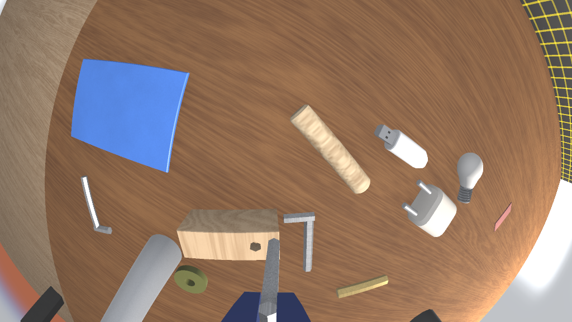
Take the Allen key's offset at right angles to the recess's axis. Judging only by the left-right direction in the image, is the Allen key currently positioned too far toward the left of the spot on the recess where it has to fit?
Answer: No
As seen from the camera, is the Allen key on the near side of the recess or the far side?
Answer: near
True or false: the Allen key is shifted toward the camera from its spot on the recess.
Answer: True
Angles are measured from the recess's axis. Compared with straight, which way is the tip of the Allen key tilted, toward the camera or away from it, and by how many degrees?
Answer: Away from the camera, 3°
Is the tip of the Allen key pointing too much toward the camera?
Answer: No
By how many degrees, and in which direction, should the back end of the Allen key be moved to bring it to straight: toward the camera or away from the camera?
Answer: 3°, away from the camera
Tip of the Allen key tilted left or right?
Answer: Right
